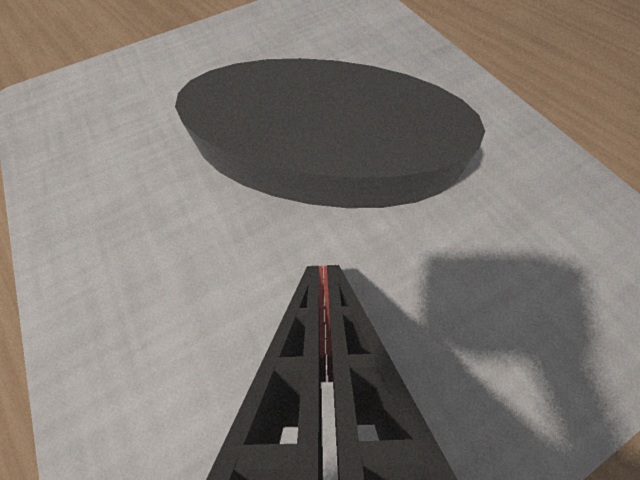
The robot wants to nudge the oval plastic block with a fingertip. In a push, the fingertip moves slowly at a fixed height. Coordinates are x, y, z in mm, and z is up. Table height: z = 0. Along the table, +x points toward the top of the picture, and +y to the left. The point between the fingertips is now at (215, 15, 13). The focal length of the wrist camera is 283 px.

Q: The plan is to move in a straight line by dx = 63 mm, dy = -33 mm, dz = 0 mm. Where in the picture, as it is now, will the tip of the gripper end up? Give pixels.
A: (403, 129)

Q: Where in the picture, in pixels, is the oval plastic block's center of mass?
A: (323, 131)

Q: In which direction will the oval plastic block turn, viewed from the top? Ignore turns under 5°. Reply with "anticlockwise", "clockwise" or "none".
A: anticlockwise

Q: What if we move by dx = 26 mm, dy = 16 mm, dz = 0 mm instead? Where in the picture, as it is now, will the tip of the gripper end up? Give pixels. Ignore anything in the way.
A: (279, 208)
